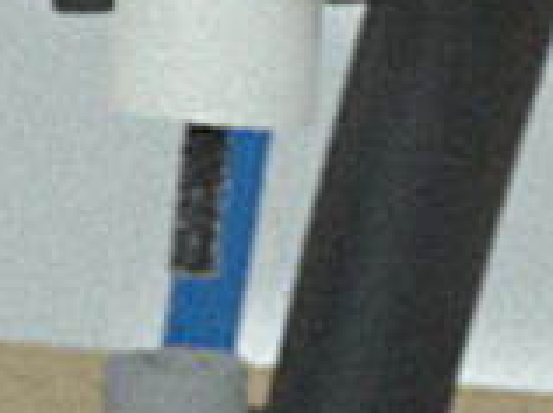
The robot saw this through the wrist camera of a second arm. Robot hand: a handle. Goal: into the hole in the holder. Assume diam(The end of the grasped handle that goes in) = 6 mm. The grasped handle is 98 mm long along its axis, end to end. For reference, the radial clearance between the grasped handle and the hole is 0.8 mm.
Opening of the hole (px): (176, 361)
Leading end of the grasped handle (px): (191, 273)
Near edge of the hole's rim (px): (176, 368)
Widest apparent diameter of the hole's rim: 69 px
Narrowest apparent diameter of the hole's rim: 14 px
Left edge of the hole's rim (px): (141, 360)
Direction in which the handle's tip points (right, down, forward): [-0.10, 0.99, 0.11]
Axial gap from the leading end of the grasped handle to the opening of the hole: 0.97 cm
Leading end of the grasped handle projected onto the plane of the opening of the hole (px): (190, 362)
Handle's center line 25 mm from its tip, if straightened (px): (195, 38)
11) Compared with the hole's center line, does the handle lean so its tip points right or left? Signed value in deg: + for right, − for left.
-5
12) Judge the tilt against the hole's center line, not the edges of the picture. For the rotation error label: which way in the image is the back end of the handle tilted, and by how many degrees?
Right, 5°
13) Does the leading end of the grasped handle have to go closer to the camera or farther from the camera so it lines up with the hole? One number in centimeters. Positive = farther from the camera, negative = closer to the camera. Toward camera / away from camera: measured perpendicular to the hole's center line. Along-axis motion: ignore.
0.04
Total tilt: 5°
